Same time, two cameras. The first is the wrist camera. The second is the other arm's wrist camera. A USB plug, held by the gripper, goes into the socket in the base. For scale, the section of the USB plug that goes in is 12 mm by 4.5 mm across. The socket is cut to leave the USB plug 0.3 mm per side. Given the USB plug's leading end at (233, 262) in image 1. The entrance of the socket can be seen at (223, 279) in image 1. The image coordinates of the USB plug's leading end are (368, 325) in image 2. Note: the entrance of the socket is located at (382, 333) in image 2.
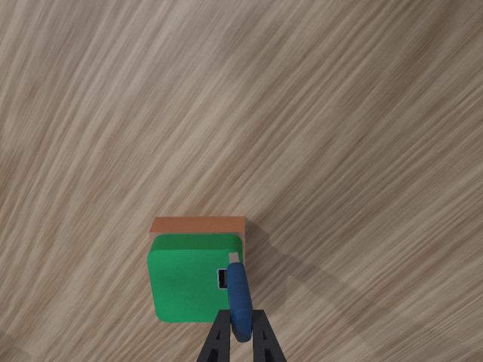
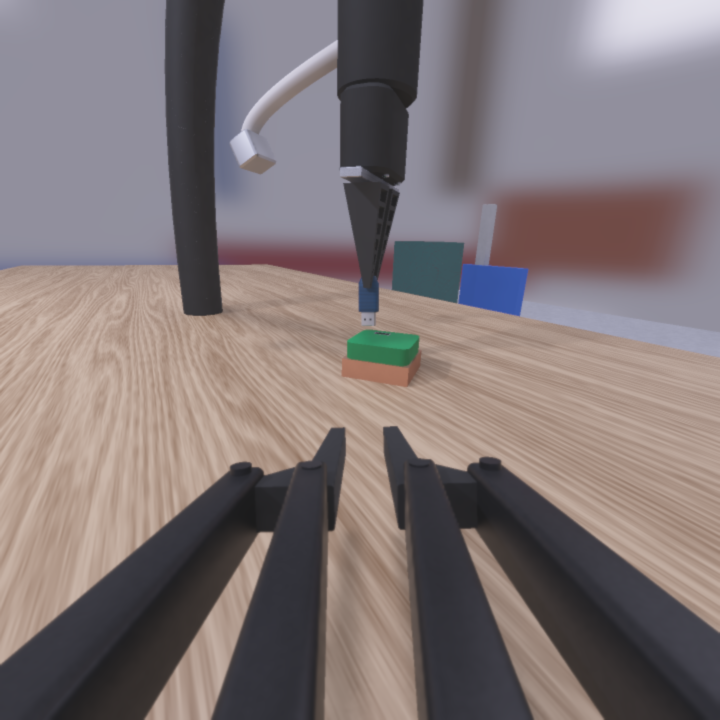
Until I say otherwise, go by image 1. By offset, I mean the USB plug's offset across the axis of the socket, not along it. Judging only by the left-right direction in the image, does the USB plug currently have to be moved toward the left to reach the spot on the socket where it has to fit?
Yes
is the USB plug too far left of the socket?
no
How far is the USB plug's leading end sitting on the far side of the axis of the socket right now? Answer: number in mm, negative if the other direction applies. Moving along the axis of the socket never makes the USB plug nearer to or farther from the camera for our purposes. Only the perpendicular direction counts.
-14.9
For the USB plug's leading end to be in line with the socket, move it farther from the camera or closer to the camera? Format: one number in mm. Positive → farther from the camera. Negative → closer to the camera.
14.9
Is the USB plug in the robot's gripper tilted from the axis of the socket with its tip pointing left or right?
left
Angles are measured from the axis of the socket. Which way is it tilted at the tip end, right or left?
left
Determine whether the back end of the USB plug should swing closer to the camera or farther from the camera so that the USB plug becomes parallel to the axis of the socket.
farther
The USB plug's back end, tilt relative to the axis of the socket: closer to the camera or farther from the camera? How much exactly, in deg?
5° closer
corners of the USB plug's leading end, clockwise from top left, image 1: (228, 252), (237, 251), (238, 272), (229, 273)
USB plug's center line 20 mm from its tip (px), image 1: (237, 289)
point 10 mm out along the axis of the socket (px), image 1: (222, 293)
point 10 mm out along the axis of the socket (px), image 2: (382, 322)
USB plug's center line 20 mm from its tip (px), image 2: (368, 302)
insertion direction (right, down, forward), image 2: [-0.03, 0.95, 0.32]
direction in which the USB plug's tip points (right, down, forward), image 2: [0.01, 0.98, 0.19]
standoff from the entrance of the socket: 4.4 mm
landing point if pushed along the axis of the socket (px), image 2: (368, 330)
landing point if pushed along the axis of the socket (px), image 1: (233, 256)
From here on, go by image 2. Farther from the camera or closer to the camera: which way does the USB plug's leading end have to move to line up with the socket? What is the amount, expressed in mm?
9.5 mm closer
